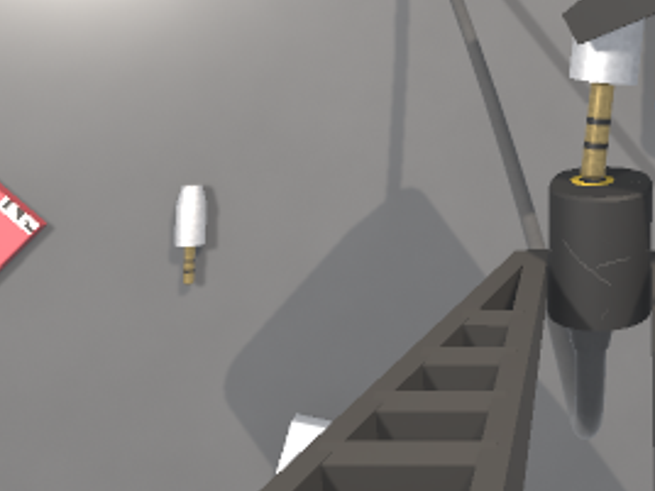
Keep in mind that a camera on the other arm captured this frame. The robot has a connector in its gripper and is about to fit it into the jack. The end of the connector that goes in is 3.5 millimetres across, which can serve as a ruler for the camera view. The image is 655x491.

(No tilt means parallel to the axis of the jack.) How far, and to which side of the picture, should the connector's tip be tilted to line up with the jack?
6° to the right

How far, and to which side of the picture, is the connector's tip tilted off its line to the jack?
6° to the left

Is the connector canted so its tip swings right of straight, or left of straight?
Left
